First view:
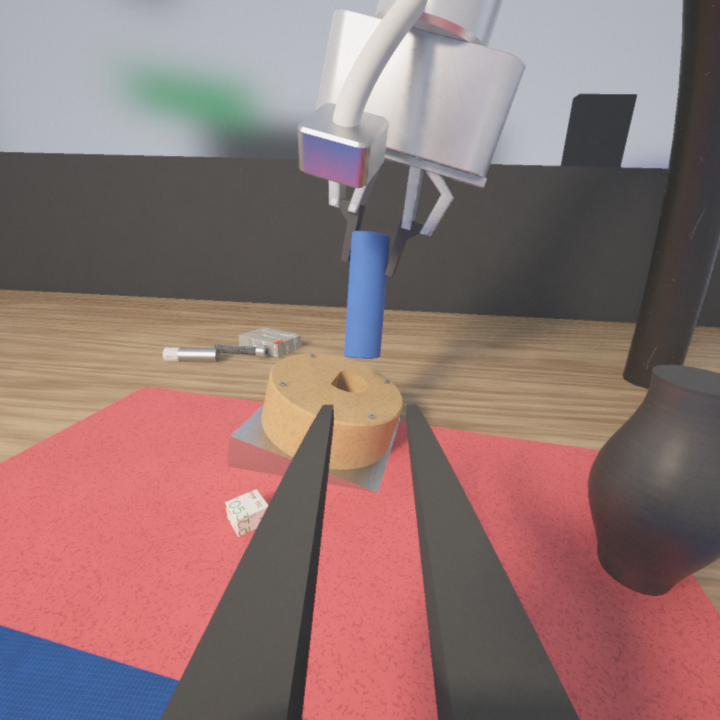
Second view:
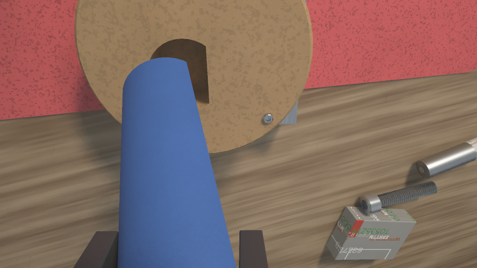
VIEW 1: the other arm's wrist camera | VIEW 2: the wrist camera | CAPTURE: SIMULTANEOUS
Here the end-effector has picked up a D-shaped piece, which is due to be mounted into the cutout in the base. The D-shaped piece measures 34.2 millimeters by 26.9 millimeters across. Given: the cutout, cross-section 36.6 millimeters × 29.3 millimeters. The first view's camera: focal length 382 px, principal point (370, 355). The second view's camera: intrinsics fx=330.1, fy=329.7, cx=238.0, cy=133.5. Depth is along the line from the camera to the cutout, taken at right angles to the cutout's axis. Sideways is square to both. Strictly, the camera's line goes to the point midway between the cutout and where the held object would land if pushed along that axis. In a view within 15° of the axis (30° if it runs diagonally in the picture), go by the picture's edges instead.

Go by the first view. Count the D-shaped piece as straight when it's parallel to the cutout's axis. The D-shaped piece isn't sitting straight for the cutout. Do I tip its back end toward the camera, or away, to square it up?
Toward
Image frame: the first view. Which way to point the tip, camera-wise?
Away from the camera.
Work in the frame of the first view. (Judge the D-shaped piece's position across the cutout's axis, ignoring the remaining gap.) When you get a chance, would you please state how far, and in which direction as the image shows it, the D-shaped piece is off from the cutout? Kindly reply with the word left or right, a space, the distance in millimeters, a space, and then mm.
right 3.4 mm
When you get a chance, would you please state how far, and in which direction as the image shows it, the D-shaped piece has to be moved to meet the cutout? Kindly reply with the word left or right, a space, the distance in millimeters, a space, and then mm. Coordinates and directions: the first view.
left 3.4 mm
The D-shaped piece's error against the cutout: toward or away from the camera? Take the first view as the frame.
Toward
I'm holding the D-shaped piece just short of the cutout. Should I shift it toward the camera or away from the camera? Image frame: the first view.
I should shift it away from the camera.
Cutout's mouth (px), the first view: (347, 381)
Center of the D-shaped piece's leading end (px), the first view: (359, 355)
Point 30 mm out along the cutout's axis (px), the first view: (356, 349)
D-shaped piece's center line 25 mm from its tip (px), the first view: (361, 325)
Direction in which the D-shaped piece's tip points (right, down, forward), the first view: [-0.07, 0.99, 0.14]
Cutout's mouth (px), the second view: (185, 76)
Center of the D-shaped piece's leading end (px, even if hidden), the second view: (166, 93)
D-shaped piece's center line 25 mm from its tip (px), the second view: (171, 132)
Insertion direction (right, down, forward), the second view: [0.01, -0.50, 0.87]
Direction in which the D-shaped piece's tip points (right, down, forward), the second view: [-0.23, -0.66, 0.72]
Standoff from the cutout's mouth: 2.70 cm
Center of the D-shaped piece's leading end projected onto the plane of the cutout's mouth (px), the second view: (177, 71)
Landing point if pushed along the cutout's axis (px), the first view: (351, 384)
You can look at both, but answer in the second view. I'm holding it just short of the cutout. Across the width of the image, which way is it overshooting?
To the left.
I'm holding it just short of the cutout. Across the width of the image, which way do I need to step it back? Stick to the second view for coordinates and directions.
To the right.
